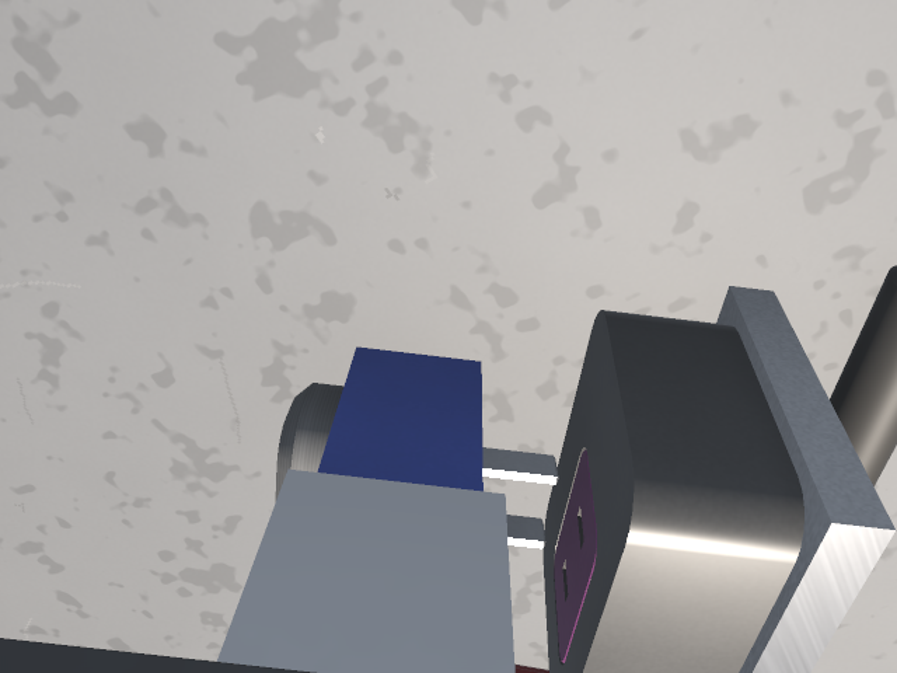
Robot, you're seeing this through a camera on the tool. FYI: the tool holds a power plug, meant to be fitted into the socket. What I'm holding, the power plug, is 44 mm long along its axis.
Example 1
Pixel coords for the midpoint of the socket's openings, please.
[572, 555]
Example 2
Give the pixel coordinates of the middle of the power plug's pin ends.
[550, 502]
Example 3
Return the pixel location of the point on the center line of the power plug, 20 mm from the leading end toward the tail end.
[429, 488]
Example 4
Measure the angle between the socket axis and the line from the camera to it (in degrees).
79
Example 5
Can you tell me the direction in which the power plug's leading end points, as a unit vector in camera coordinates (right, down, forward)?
[0.99, 0.12, 0.02]
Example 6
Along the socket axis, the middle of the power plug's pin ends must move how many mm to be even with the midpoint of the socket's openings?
3.7 mm
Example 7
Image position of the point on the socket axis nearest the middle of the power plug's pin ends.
[549, 552]
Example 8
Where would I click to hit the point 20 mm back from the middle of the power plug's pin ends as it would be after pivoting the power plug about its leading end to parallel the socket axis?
[429, 488]
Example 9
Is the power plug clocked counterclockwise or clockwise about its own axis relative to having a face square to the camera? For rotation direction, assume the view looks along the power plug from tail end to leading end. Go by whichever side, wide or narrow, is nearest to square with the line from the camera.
clockwise
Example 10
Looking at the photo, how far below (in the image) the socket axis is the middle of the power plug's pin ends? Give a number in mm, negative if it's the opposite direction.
-7.9
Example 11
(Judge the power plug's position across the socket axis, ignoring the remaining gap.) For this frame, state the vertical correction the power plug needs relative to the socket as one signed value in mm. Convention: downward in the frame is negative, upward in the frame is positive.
-7.9 mm
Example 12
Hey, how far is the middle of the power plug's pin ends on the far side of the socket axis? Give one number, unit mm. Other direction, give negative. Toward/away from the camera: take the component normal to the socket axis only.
3.5
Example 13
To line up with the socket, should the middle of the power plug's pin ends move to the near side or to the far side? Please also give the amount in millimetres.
3.5 mm to the near side
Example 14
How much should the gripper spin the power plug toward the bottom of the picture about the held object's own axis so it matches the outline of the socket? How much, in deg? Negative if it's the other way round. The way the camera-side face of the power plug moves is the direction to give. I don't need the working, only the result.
11
